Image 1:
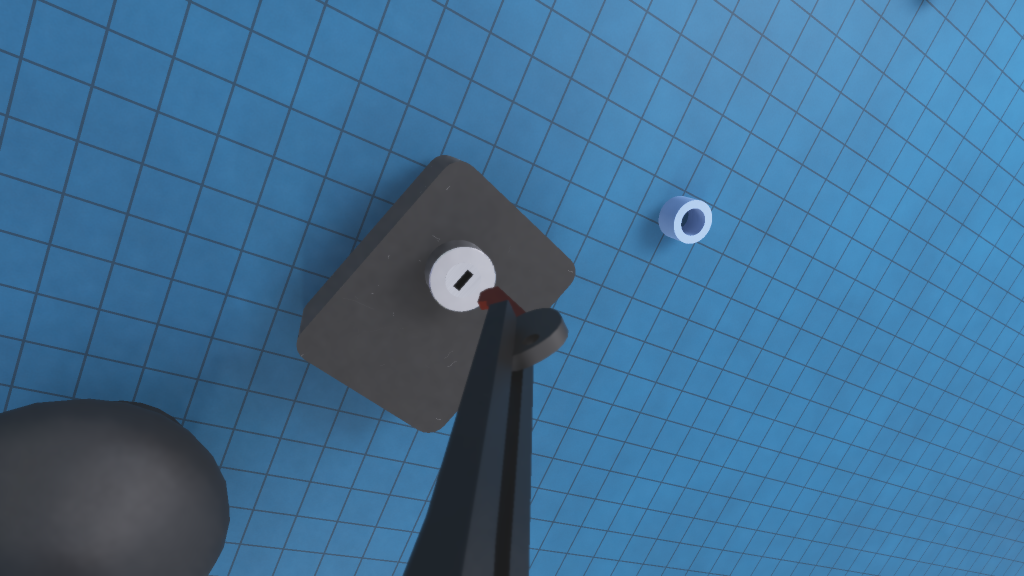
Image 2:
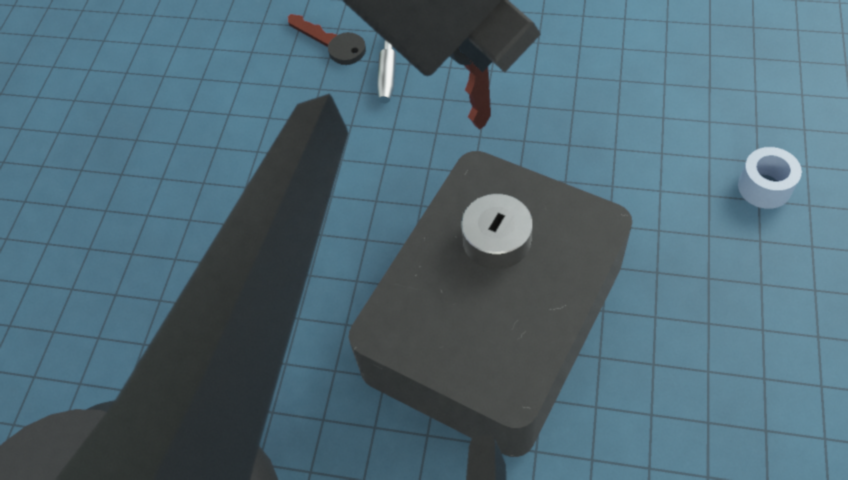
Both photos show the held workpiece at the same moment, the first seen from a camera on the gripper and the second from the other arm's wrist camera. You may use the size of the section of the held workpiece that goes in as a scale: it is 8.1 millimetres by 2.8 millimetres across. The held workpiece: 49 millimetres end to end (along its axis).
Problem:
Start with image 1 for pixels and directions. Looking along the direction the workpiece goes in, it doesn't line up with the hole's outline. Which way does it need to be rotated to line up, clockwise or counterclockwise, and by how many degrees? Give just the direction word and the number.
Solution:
counterclockwise 21
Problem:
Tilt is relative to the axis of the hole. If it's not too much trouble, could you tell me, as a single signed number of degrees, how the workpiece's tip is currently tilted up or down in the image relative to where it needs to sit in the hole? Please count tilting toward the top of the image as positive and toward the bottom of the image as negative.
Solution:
-4°
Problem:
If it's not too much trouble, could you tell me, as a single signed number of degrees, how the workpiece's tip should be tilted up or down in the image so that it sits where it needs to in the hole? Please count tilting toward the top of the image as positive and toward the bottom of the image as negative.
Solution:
+4°
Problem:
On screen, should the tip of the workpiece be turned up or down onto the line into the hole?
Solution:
up
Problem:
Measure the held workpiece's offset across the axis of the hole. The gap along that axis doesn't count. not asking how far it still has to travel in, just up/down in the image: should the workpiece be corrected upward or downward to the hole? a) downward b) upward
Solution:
a
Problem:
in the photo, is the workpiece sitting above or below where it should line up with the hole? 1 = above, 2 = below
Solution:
1
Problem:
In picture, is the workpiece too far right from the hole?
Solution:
No
